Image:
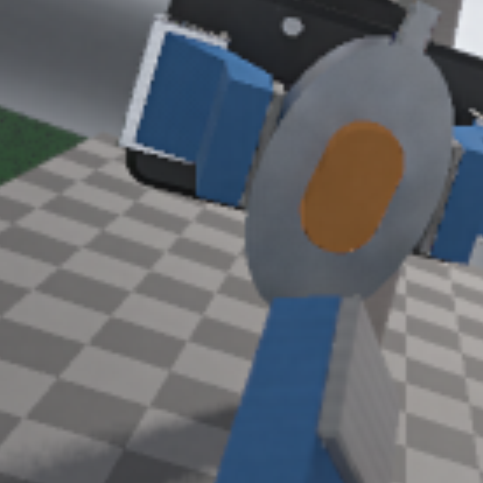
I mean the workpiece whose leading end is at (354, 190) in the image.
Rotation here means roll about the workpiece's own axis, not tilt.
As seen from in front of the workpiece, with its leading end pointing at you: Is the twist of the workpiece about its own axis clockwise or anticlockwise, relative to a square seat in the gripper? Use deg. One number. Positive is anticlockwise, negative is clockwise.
-8
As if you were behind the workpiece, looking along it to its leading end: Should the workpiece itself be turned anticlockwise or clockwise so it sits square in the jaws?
Clockwise
